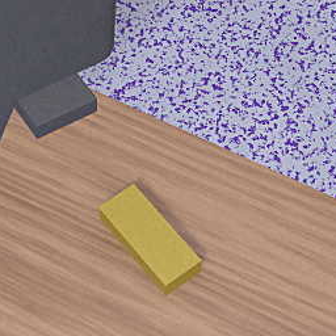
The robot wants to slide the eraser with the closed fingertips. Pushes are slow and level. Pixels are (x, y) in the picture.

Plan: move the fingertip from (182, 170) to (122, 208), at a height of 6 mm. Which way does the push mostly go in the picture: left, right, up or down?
left

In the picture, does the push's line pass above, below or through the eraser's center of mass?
Above it

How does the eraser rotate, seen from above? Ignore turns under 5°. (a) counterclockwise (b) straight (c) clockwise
a
